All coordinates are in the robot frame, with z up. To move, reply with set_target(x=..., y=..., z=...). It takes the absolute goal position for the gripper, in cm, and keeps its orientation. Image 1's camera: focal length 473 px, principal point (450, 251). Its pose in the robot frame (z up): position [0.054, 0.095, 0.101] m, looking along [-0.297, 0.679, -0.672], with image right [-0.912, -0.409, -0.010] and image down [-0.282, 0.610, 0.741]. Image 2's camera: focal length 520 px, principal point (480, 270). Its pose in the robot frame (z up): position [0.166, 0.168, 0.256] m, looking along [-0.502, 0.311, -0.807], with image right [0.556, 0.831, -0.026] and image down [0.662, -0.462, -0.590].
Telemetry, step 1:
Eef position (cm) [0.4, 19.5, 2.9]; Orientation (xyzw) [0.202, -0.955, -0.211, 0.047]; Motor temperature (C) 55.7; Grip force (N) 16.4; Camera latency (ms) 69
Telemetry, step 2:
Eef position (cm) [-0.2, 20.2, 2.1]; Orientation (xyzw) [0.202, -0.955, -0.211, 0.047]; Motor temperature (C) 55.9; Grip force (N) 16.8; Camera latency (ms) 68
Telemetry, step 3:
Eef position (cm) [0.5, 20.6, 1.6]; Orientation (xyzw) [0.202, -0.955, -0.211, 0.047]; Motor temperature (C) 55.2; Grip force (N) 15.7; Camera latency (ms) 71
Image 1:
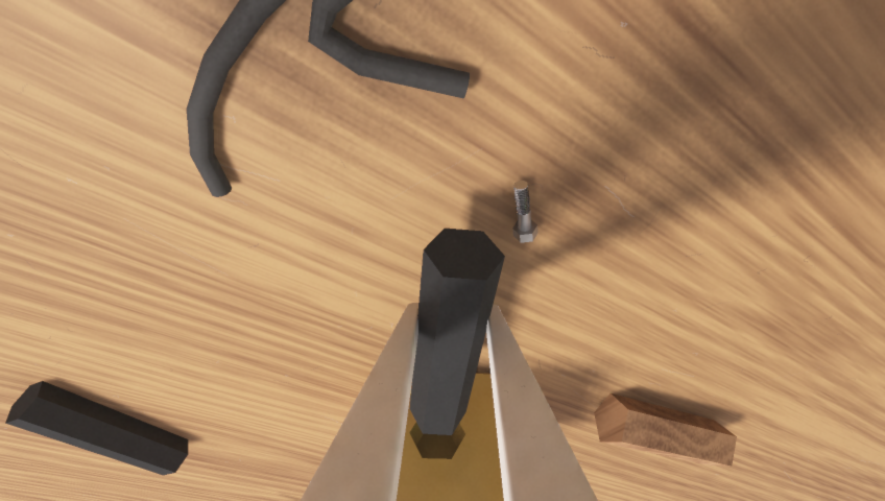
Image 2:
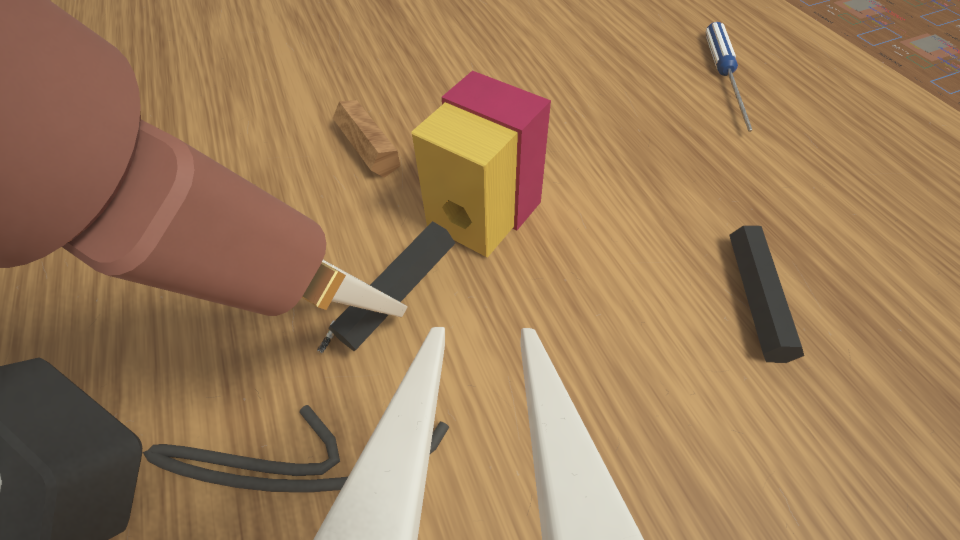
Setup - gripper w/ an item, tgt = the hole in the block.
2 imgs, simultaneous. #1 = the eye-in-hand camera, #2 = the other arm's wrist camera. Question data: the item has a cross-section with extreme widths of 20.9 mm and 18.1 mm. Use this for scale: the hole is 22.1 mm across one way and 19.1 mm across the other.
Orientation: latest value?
[0.202, -0.955, -0.211, 0.047]

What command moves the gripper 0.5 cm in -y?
set_target(x=0.5, y=20.1, z=1.6)
